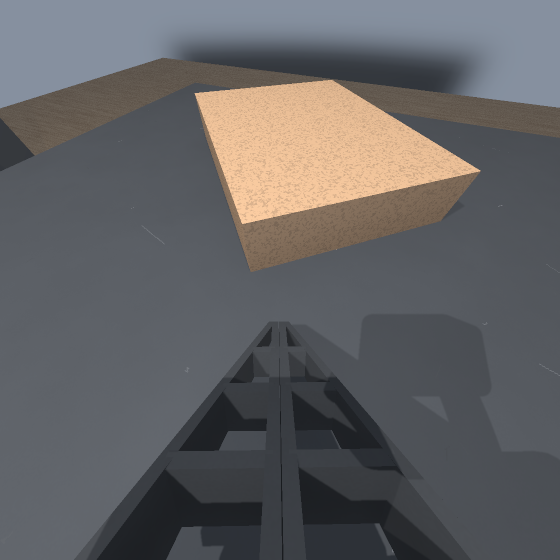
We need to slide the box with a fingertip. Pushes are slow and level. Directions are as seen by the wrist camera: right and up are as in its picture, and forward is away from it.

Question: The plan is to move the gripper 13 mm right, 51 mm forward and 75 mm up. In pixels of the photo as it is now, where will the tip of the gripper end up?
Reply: [297, 210]

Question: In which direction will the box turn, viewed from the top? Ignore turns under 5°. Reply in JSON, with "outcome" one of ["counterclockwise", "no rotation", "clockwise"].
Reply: {"outcome": "no rotation"}
